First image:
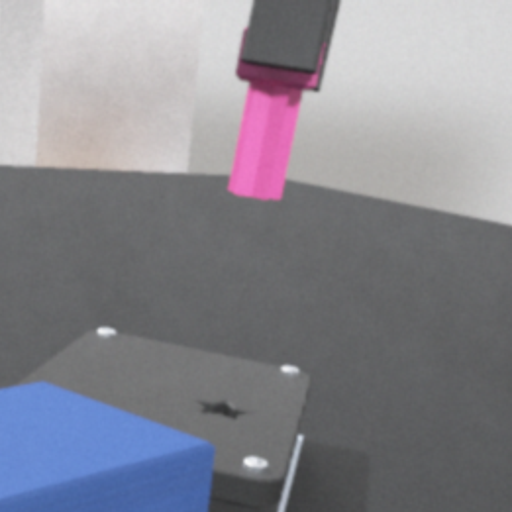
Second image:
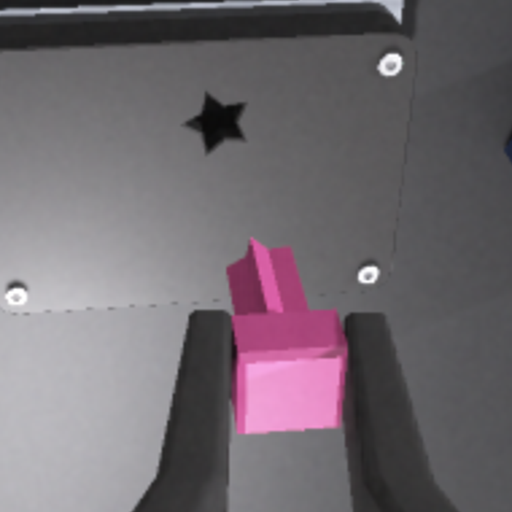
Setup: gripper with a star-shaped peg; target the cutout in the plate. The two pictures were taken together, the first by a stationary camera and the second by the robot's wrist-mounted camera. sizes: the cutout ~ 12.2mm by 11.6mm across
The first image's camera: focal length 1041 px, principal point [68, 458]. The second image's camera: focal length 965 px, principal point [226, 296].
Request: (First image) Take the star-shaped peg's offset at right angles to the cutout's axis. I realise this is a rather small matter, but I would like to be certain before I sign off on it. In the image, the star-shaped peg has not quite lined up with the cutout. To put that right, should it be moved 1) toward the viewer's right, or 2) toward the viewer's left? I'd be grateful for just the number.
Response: 1

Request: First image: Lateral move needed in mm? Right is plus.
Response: 2.5 mm

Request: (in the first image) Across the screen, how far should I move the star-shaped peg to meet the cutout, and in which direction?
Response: 2.5 mm to the right

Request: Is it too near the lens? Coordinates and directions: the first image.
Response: Yes

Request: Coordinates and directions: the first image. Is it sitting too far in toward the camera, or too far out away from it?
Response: Too far in toward the camera
